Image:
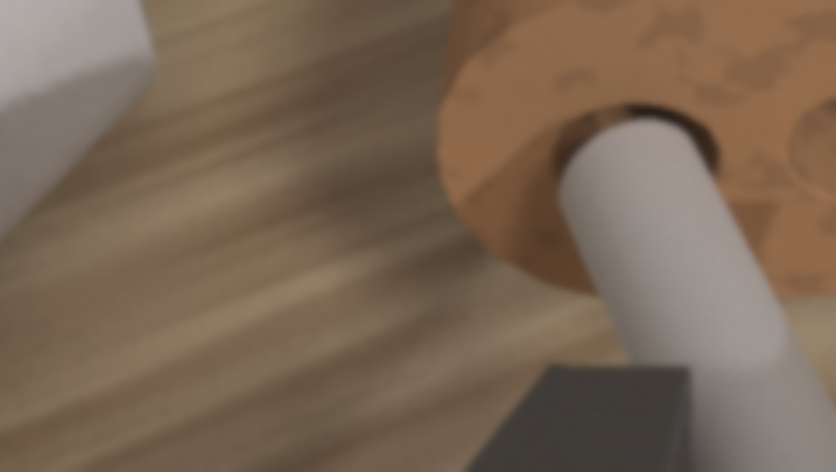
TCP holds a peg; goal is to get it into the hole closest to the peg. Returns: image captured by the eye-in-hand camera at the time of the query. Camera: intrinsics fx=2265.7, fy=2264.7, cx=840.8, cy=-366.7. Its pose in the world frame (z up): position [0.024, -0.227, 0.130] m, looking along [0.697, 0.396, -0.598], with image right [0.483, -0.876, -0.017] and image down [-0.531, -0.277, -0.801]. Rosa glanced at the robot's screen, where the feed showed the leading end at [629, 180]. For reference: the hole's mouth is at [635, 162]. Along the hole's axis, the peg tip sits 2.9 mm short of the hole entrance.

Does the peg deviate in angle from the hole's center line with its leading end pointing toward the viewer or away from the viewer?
away
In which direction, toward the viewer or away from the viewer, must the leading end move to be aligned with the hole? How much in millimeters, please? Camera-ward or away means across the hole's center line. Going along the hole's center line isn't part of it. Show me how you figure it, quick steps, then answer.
Leading end at [629, 180], hole at [635, 162]
Gap along the axis ≈ 2.9 mm
Pushed straight in, it lands at [631, 138]
Its miss has a component of 23.6 px toward the viewer
Scale that way ≈ 12.04 px/mm
Offset = 23.6 / 12.04 = 2.0 mm
Answer: away, 2.0 mm
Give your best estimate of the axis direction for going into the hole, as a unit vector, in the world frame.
[0.85, 0.53, 0.00]
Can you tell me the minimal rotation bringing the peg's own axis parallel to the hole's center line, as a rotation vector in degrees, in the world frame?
[5, -8, -19]
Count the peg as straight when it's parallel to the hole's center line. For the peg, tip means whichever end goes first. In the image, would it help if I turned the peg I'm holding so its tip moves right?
Yes
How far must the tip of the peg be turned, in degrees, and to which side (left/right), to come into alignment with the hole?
18 degrees, right
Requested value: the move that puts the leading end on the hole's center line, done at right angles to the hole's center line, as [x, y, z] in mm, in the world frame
[0.0, -0.1, -2.0]
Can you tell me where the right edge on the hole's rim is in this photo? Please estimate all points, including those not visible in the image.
[717, 162]
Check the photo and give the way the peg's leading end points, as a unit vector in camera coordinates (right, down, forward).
[-0.38, -0.42, 0.83]
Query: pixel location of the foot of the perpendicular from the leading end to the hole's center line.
[634, 204]
